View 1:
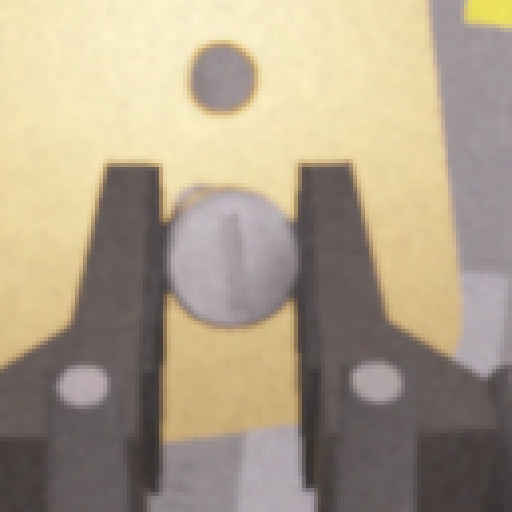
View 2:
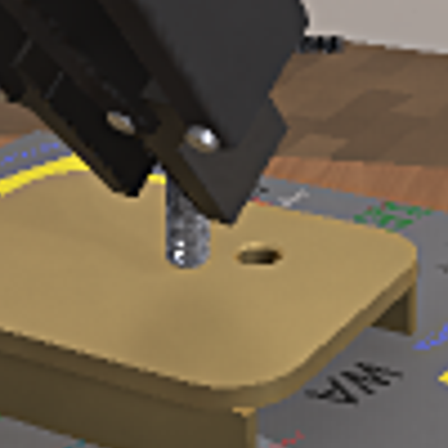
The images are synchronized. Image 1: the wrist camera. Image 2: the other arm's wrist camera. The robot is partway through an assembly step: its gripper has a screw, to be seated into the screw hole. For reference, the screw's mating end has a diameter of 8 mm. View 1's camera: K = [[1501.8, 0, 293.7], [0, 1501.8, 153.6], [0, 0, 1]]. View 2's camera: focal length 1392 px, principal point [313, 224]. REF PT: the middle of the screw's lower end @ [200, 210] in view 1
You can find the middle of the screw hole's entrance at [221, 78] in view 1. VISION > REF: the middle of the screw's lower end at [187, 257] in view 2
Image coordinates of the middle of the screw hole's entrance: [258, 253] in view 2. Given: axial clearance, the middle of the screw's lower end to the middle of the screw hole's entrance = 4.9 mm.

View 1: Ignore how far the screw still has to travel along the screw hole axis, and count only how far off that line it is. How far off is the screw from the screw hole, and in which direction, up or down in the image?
17.0 mm down
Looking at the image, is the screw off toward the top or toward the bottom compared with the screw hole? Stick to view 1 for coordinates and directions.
It's off toward the bottom of the image.
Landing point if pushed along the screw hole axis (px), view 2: [188, 282]
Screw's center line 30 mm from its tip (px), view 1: [229, 255]
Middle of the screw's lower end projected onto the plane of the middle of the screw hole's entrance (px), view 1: [201, 207]
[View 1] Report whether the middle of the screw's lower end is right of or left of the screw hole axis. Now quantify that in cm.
Left, 0.27 cm
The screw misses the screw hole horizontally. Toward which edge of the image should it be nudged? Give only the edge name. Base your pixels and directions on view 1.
right
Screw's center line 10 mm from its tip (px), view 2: [187, 210]
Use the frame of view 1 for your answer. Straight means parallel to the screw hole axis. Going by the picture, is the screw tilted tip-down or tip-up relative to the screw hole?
tip-up
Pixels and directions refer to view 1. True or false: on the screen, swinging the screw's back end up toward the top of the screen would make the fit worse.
False
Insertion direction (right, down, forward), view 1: [-0.05, -0.05, 1.00]
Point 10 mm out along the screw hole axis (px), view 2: [256, 205]
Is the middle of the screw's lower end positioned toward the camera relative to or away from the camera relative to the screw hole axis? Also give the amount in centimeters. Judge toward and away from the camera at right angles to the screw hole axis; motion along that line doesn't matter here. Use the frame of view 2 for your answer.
Toward, 1.13 cm
